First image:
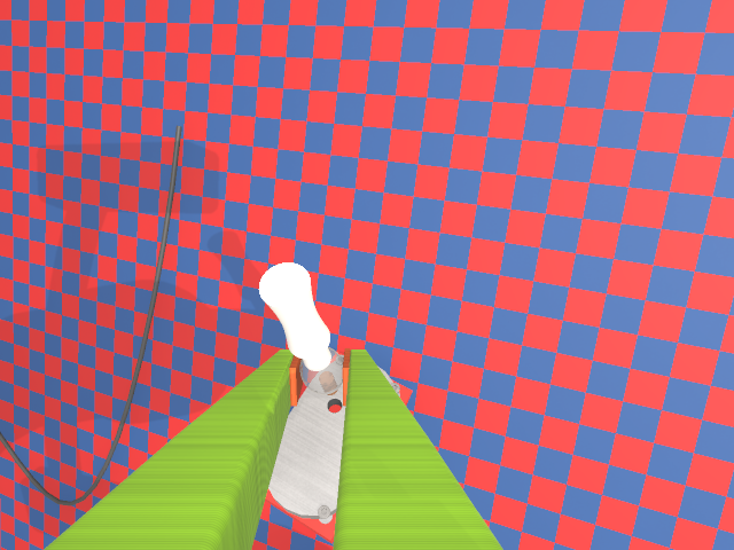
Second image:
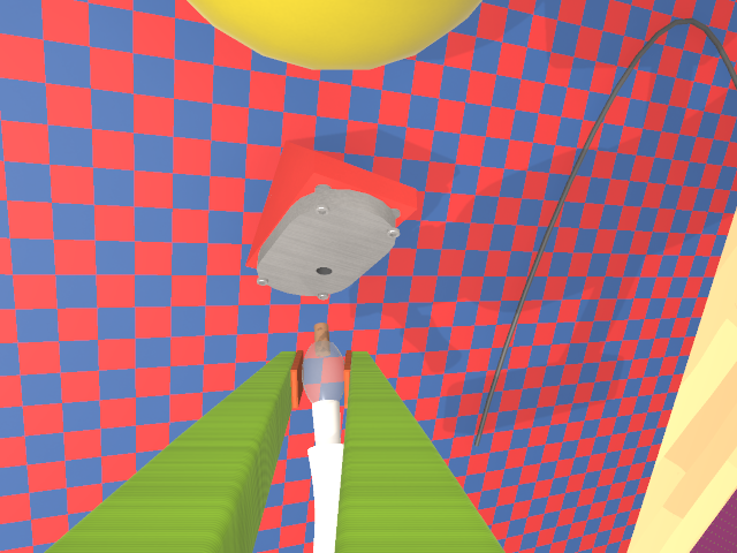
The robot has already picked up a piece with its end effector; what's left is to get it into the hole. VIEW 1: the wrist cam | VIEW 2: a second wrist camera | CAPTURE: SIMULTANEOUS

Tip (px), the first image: [331, 388]
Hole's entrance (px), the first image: [334, 405]
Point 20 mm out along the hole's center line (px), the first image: [331, 385]
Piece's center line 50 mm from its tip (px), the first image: [301, 323]
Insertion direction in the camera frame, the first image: [0.00, 0.56, 0.83]
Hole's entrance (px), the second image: [324, 271]
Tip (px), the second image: [321, 325]
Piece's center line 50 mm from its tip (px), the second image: [330, 483]
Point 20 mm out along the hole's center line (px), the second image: [321, 322]
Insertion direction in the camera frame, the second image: [0.00, -0.88, 0.48]
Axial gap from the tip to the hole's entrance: 22.1 mm
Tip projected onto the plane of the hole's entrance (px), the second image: [323, 268]
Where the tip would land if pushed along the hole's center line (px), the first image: [334, 411]

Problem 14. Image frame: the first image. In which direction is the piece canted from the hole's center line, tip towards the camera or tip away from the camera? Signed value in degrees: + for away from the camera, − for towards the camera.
1.0

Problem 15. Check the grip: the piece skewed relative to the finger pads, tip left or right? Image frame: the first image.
Right

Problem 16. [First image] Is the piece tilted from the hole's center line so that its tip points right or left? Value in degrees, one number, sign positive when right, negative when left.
5.9

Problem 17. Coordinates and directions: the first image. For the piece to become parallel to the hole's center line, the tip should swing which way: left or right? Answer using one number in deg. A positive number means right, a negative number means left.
-5.9

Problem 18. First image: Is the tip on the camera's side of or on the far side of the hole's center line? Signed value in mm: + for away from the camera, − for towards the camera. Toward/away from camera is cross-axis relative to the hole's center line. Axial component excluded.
-2.1

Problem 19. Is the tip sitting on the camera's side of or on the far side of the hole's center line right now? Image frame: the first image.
Camera's side

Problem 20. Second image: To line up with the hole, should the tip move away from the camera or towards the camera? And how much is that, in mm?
Away, 2.2 mm

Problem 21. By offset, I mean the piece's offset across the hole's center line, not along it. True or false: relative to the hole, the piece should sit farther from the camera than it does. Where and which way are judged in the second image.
True

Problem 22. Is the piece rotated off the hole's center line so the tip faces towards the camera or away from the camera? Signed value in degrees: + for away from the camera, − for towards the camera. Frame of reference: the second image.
2.5

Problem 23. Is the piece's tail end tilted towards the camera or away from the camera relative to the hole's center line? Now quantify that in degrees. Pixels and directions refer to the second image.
Towards, 2.5°
